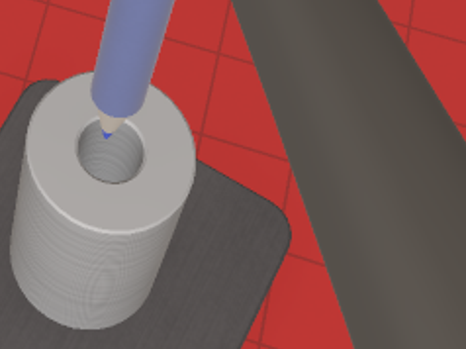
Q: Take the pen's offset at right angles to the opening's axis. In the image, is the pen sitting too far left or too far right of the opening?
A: Left

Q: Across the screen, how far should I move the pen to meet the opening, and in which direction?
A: 1 mm to the right

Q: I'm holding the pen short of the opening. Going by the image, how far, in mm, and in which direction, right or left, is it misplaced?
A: 1 mm, left

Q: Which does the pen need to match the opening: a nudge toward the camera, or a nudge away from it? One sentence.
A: It needs a nudge toward the camera.

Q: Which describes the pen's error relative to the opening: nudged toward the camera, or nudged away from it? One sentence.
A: It's nudged away from the camera.
